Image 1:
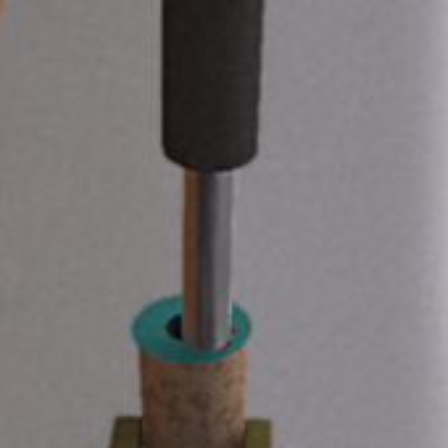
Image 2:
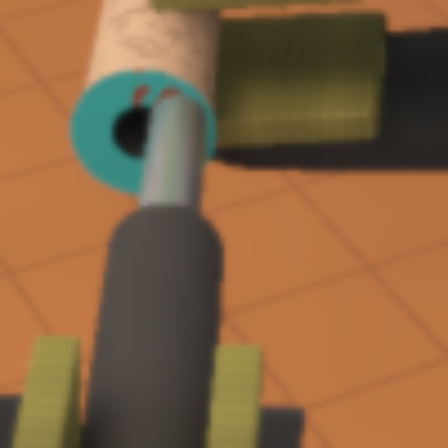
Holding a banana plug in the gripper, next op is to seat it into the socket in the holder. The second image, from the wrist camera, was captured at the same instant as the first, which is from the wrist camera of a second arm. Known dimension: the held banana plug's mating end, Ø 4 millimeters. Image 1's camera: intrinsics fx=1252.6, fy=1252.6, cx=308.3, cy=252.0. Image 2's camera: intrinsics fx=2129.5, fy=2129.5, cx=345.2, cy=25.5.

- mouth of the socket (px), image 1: (191, 327)
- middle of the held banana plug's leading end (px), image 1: (205, 341)
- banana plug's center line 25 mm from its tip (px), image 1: (211, 62)
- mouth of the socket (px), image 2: (143, 132)
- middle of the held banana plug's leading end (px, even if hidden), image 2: (179, 116)
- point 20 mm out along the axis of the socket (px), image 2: (116, 296)
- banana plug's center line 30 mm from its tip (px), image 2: (154, 365)
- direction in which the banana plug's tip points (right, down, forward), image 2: [-0.02, -0.43, 0.90]
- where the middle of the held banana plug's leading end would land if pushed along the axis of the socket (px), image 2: (179, 112)
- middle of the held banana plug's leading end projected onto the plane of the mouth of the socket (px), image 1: (206, 346)
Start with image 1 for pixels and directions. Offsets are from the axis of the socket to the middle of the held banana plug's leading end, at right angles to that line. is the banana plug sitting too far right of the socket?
yes
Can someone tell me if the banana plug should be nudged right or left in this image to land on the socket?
It should be nudged left.
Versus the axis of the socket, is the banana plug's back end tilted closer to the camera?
yes
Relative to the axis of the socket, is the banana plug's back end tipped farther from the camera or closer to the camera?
closer
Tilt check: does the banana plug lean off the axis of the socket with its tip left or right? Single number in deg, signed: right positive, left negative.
-2
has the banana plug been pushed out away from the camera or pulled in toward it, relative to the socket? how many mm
pulled in toward the camera, 2.8 mm
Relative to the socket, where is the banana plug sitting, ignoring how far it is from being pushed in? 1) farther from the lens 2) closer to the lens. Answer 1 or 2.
2
